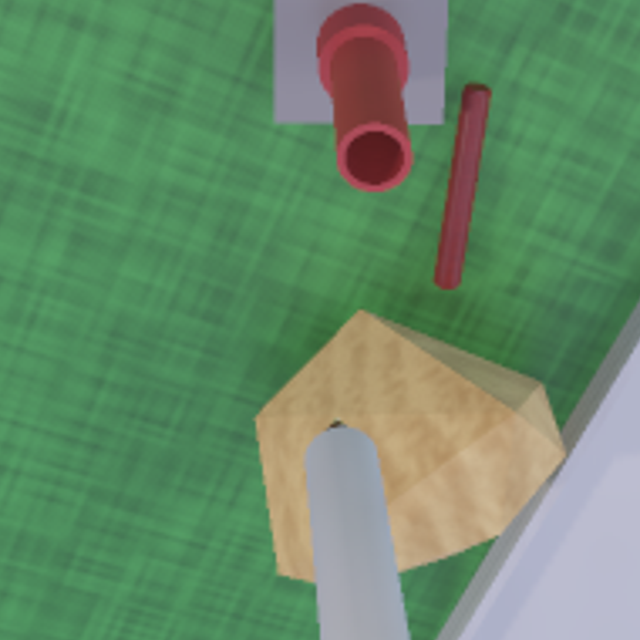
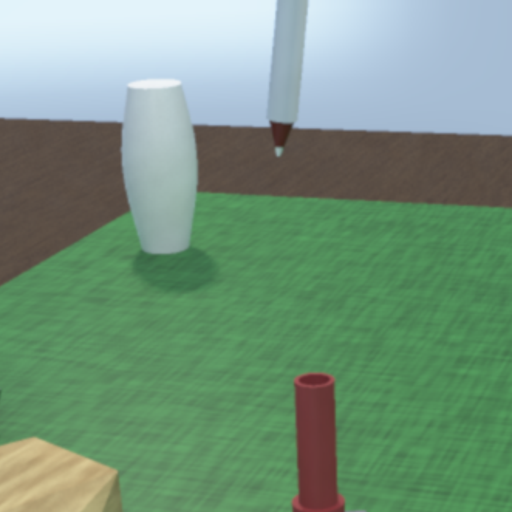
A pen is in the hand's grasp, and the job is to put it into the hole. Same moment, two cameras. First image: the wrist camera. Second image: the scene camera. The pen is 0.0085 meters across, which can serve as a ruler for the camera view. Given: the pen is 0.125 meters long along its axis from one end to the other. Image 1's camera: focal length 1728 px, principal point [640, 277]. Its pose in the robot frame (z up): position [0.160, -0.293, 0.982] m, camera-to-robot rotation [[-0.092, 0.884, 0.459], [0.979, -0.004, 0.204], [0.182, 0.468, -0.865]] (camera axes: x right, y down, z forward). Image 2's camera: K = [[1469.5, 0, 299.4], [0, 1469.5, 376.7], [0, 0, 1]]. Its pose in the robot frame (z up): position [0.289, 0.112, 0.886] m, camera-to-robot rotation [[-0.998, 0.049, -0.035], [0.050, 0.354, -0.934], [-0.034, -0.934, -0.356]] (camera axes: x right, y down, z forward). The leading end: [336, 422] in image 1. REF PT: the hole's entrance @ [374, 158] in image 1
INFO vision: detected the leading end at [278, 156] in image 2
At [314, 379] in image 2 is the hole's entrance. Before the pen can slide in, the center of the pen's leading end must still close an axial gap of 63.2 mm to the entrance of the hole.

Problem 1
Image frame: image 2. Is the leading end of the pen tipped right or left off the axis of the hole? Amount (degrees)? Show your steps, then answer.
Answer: Leading end at [278, 156]
30 mm back along its center line: [288, 45]
If it were straight, that would be at [274, 44]
The difference has a component of 14.4 px right
At about 3.75 px/mm, that's 14.4 / 3.75 = 3.8 mm
Its tail end leans asin(3.8 / 30) = 7° that way, so its leading end points left
Answer: 7° left
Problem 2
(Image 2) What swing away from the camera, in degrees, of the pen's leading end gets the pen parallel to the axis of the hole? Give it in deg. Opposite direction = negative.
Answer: -1
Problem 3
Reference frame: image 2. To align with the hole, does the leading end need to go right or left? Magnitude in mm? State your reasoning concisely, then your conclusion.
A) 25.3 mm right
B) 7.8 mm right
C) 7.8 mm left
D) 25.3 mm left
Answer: Leading end at [278, 156], hole at [314, 379]
Gap along the axis ≈ 63.2 mm
Pushed straight in, it lands at [287, 371]
Its miss has a component of 27.1 px left
Scale that way ≈ 3.49 px/mm
Offset = 27.1 / 3.49 = 7.8 mm
Answer: B
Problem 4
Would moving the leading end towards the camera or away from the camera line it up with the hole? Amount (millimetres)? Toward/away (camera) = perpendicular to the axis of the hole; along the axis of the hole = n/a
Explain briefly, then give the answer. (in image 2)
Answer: Image 2: leading end at [278, 156], hole at [314, 379]
Image 1: leading end at [336, 422], hole at [374, 158]
Let g be the gap along the axis, d the offset away from image 2's camera, and s the offset to the right in image 2
s ≈ -7.8 mm
In image 2 it looks 61.6 mm out along the axis: 0.93 g + 0.36 d = 61.6
In image 1 it looks -8.4 mm across the axis (right is positive): -0.99 d + 0.17 s = -8.4
Solving: g = 63.5 mm, d = 7.1 mm
Answer: 7.1 mm towards
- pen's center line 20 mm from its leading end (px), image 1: [346, 498]
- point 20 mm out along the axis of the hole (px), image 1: [381, 214]
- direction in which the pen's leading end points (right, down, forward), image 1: [-0.22, -0.35, 0.91]
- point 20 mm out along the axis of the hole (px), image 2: [312, 313]
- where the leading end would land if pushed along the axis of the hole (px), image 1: [324, 201]
